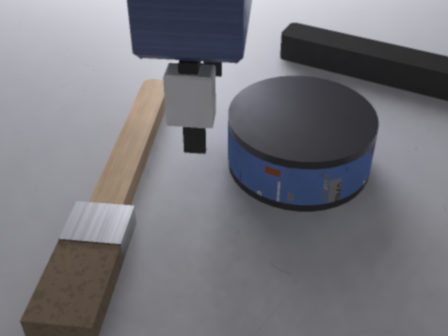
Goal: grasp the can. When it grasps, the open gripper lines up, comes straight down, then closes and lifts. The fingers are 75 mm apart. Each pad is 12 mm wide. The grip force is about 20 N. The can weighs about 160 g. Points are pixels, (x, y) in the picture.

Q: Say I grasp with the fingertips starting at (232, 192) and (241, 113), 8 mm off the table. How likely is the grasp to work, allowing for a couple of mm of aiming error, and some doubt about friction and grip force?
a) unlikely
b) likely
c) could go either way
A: c
